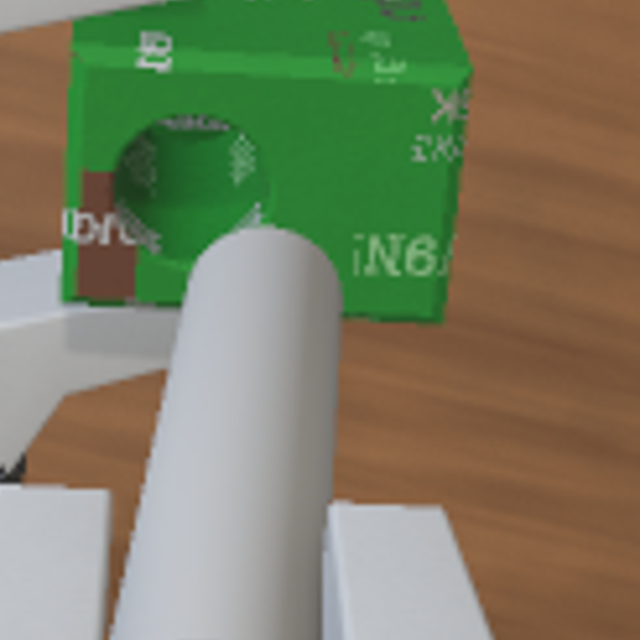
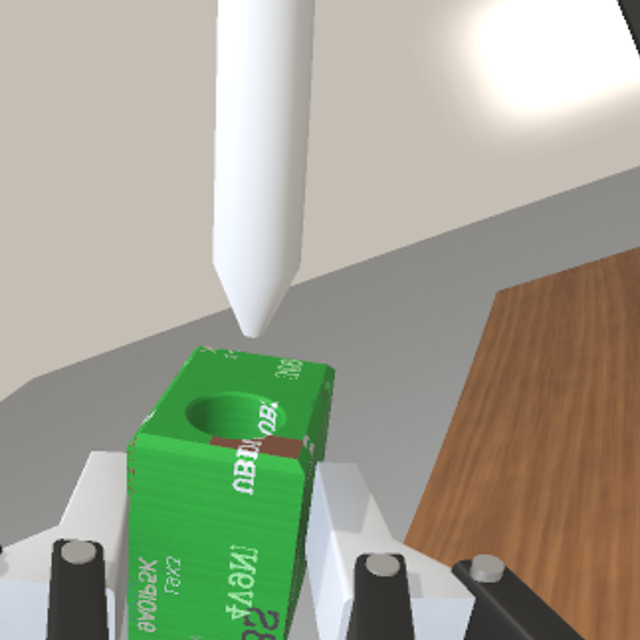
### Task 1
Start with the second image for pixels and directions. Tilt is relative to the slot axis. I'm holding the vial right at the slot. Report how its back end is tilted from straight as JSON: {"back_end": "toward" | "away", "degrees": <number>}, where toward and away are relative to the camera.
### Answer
{"back_end": "toward", "degrees": 5}
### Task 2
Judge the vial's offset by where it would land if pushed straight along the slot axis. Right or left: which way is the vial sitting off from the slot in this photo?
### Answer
right
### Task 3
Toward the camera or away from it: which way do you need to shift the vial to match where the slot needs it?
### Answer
Toward
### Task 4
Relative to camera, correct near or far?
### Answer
Near
